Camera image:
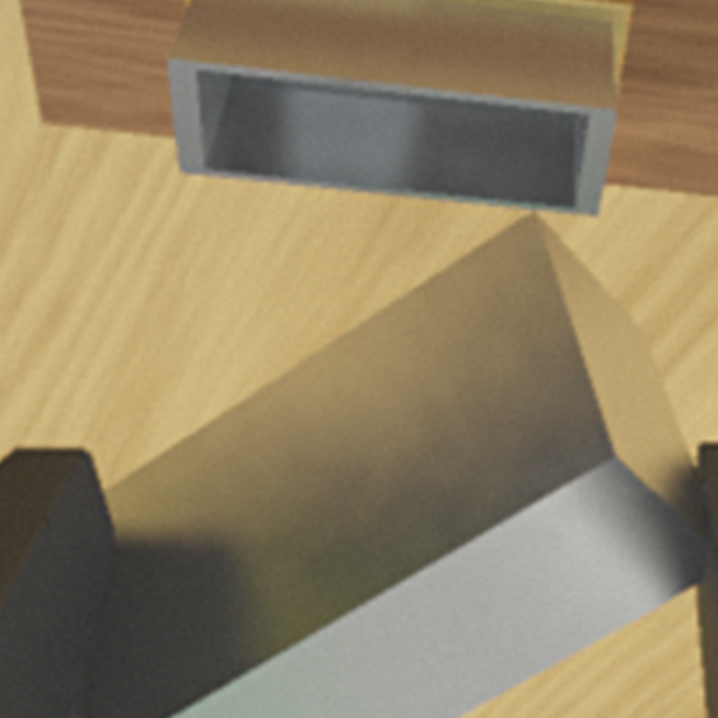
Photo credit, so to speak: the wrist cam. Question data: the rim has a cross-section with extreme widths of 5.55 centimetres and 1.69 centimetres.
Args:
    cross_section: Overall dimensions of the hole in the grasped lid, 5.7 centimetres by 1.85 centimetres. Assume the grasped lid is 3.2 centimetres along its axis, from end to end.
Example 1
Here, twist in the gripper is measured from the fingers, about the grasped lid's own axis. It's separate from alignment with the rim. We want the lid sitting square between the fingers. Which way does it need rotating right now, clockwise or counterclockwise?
It needs rotating clockwise, by 31.5°.

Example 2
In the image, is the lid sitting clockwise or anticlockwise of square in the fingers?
anticlockwise

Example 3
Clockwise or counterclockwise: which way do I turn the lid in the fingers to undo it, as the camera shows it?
clockwise

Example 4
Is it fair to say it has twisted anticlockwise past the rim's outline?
Yes

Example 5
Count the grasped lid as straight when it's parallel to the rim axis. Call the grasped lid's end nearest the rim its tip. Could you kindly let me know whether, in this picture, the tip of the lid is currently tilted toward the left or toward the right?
The tip is tilted toward the left.
